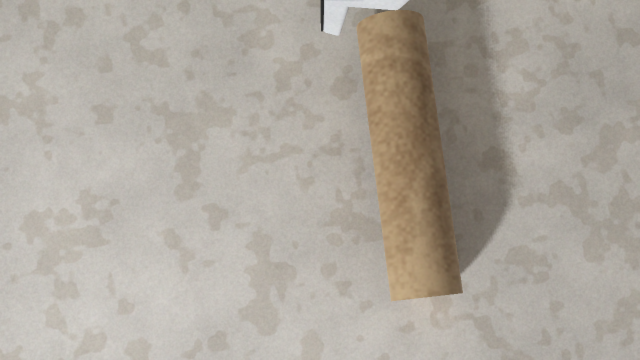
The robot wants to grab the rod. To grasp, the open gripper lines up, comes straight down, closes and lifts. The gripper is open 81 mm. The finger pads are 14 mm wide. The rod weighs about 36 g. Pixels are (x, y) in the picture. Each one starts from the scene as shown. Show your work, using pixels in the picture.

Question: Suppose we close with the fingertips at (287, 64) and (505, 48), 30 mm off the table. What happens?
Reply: Way in: clear.
Between the pads: nothing. They close 3 mm short of it.
Answer: The fingers miss it, and close on air.

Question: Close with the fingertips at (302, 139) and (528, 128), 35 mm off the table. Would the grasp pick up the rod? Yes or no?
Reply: Way in: clear.
Between the pads: nothing. They close 8 mm short of it.
Answer: No

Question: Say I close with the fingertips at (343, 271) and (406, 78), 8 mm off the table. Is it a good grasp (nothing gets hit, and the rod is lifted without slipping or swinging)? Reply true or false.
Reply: Way in: a finger hits the rod at (399, 59).
Answer: false
